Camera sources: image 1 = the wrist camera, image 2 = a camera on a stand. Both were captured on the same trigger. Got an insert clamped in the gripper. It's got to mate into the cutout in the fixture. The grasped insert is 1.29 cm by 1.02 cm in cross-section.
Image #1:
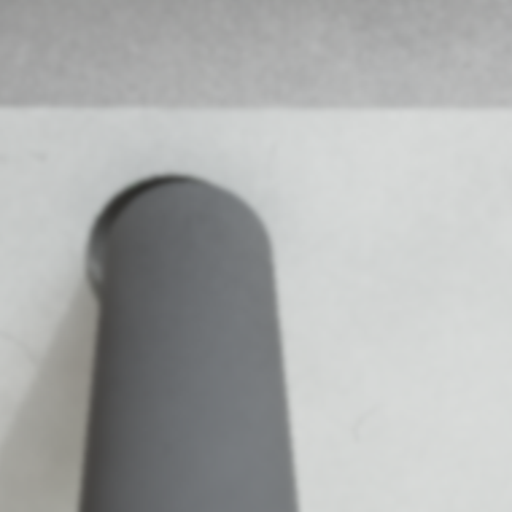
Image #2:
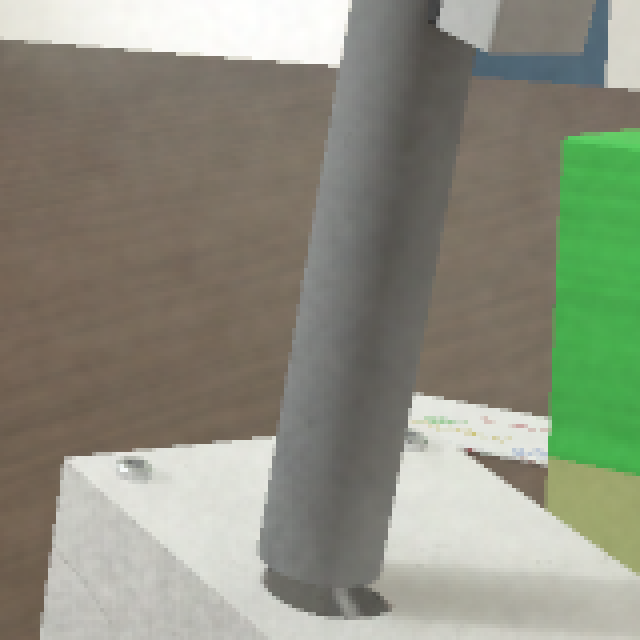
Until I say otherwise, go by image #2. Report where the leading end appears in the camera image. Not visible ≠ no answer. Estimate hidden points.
(321, 558)

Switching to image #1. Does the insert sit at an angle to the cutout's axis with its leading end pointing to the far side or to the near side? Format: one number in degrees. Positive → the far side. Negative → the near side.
-1

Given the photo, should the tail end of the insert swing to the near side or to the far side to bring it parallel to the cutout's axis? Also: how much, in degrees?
Near side, 1°

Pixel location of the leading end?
(188, 261)

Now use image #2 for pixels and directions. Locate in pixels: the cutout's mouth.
(330, 587)

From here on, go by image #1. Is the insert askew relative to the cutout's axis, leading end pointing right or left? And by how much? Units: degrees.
0°

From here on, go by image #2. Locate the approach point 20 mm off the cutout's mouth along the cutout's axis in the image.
(361, 402)

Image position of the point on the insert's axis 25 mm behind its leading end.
(362, 325)

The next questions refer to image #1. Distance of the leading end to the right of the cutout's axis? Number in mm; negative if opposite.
1.3

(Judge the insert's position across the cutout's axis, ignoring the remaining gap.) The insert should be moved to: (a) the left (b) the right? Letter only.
a

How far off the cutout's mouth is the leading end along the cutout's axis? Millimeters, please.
2.6 mm

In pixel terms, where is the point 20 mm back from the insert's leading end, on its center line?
(188, 370)

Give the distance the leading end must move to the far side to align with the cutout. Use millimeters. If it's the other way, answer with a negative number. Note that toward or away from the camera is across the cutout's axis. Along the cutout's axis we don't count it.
0.8

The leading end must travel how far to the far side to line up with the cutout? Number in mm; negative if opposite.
0.8

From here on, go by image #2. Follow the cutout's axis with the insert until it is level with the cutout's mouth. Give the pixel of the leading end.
(317, 582)

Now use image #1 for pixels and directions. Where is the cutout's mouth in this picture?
(172, 258)

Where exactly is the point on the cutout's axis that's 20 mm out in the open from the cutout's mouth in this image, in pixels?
(168, 361)

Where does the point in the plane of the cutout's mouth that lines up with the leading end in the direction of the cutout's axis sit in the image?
(188, 249)
